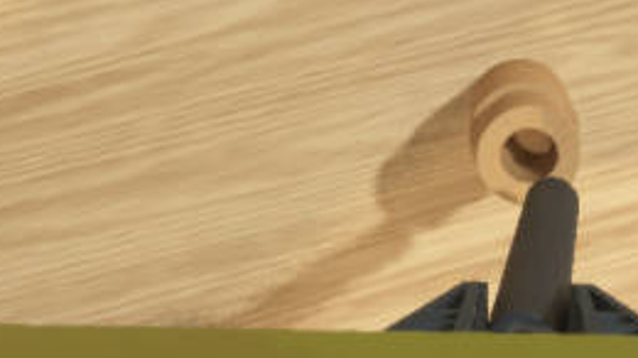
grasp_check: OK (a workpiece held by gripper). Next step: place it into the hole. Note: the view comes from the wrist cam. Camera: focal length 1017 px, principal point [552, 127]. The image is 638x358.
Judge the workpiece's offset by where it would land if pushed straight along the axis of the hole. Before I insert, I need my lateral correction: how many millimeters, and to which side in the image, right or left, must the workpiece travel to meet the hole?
2.8 mm, left
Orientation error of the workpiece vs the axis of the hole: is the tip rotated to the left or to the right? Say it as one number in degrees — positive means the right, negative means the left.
7
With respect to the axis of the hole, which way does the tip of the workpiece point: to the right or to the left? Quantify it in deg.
right, 7°
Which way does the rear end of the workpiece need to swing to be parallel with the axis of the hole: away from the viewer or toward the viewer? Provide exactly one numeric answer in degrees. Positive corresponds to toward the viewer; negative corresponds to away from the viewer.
-4
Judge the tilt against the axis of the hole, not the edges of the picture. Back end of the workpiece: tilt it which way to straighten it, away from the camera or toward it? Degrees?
Away from the camera, 4°
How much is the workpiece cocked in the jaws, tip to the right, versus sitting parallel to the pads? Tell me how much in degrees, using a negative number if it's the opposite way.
4
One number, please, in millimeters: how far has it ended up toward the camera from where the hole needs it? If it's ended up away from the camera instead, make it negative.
-6.2 mm
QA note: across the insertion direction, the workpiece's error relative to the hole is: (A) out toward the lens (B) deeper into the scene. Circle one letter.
B
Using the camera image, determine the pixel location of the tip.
[552, 203]
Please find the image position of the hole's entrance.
[529, 156]
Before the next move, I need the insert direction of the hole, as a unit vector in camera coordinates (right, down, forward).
[-0.08, -0.24, 0.97]
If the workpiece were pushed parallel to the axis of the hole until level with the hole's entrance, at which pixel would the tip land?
[545, 178]
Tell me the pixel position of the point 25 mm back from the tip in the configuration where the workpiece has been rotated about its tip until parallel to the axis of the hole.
[561, 243]
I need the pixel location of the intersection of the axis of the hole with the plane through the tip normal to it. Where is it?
[533, 179]
